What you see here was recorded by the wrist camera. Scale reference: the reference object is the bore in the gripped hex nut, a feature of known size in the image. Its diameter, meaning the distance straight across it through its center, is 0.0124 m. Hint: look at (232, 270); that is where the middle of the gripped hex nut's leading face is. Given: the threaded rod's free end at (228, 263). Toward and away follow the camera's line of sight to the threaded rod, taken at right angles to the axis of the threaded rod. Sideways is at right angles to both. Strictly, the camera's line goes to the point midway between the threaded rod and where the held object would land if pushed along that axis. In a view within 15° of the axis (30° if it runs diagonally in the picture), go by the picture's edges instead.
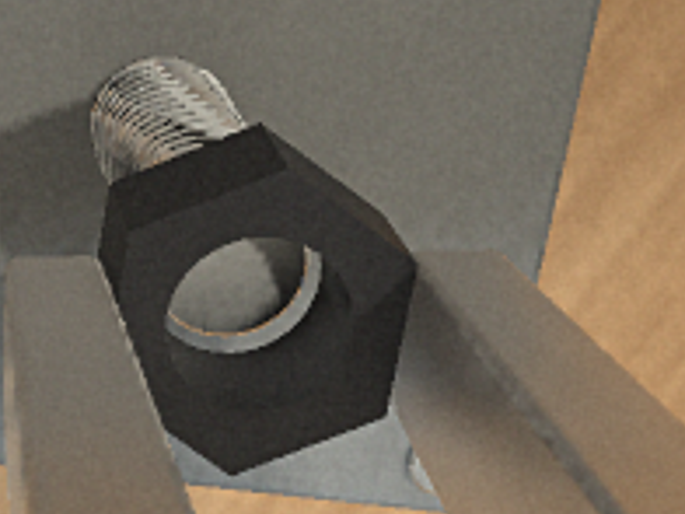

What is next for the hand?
It's lined up and straight, so slide it straight on.
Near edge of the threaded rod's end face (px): (195, 194)
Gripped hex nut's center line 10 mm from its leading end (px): (258, 324)
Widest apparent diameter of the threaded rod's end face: 164 px
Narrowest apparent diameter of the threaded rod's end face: 149 px
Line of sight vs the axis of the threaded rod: 23 degrees
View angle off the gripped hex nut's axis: 23 degrees
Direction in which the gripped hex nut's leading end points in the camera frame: [0.01, -0.30, 0.95]
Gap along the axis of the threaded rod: 1.5 mm
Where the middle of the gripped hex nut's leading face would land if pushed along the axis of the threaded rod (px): (228, 263)
